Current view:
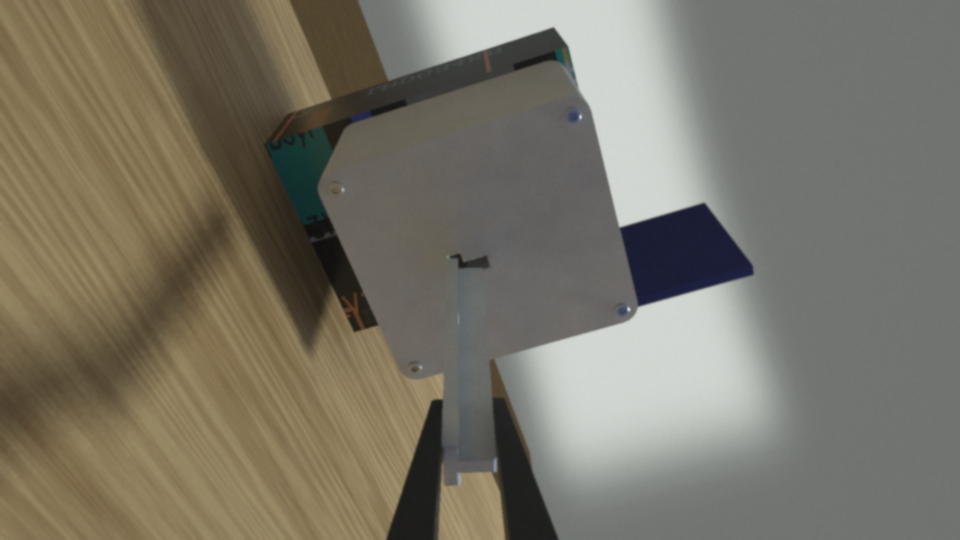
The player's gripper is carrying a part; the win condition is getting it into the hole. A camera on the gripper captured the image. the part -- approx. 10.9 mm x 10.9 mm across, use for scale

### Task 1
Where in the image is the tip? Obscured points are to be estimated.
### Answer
(464, 273)
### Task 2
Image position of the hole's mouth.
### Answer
(471, 267)
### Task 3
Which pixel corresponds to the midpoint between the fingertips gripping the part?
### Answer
(468, 406)
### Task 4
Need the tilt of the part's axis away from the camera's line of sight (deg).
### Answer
28
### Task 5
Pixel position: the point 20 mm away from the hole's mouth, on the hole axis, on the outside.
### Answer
(472, 299)
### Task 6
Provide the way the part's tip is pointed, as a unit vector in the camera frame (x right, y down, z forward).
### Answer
[-0.04, -0.47, 0.88]
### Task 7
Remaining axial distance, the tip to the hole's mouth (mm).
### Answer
5.9 mm
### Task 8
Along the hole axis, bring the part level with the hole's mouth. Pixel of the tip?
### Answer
(464, 264)
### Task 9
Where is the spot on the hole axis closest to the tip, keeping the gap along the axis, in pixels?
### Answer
(471, 276)
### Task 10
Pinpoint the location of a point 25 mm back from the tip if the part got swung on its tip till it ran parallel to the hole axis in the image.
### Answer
(466, 316)
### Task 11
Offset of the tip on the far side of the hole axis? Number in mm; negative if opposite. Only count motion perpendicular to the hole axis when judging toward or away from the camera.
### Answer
-1.0
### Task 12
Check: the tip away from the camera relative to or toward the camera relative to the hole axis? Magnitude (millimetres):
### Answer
1.0 mm toward
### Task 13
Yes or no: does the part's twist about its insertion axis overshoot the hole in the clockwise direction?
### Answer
Yes
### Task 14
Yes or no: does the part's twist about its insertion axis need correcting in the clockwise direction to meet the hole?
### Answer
No
